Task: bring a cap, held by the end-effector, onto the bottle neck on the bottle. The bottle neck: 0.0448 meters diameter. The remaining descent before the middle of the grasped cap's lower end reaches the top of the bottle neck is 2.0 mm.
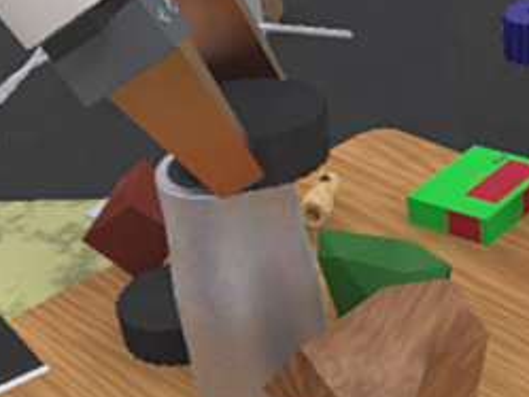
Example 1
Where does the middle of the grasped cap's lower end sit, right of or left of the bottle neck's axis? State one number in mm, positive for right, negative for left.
10.5
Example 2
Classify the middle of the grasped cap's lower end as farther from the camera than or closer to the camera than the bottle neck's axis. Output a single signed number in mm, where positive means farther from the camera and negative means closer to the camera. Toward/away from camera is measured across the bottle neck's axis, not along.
-4.3
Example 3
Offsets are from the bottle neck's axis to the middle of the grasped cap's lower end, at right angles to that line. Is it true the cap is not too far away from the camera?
Yes
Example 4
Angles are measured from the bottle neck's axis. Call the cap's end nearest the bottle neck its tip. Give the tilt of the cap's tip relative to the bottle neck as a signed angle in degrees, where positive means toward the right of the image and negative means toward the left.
-4°
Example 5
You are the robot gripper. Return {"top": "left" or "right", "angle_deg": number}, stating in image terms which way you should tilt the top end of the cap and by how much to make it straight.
{"top": "left", "angle_deg": 4}
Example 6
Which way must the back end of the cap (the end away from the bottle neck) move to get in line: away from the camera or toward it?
Toward it
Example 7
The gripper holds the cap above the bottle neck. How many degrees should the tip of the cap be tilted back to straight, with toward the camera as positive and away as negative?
-3°
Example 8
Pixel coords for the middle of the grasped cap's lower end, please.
x=253, y=157
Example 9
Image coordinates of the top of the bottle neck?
x=221, y=162
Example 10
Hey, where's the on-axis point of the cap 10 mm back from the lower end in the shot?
x=249, y=128
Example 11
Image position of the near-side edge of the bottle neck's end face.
x=226, y=193
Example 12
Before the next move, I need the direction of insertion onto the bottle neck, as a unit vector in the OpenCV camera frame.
[0.12, 0.80, 0.59]
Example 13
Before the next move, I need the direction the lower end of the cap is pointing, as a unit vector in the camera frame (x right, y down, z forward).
[0.07, 0.84, 0.55]
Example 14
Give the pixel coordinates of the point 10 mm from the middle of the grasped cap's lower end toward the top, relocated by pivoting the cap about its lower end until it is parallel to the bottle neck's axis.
x=248, y=129
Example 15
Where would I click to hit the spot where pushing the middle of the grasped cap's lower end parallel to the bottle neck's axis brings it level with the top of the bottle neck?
x=254, y=162
